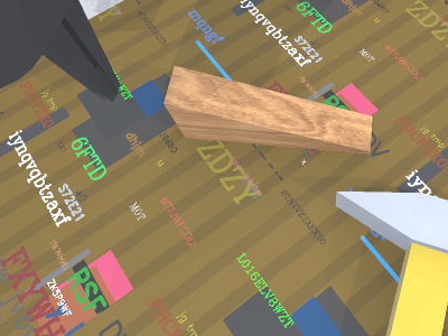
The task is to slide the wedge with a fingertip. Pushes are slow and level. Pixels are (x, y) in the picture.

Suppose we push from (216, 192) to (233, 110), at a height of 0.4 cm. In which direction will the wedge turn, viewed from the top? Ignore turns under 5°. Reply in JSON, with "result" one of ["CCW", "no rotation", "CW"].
{"result": "CW"}

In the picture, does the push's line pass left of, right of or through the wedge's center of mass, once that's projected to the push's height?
Left of it

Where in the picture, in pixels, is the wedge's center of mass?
(249, 115)
